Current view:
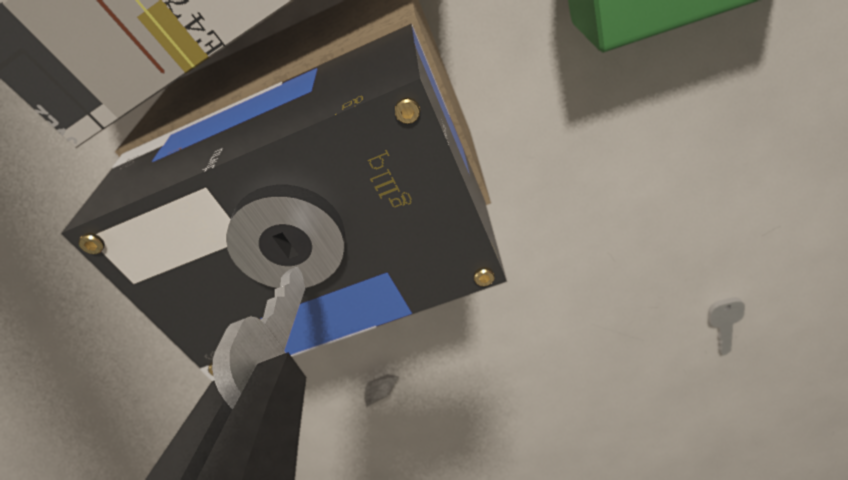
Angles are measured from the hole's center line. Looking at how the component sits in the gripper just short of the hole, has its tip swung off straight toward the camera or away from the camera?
Its tip has swung 7° away from the camera.
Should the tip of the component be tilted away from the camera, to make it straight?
No
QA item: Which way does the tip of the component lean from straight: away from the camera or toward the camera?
The tip leans 7° away from the camera.
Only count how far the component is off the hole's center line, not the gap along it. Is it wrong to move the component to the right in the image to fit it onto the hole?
Yes
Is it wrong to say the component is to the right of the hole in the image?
No
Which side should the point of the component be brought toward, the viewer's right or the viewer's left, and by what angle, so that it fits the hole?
The viewer's left, 6°
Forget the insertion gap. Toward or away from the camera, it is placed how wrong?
Too far away from the camera
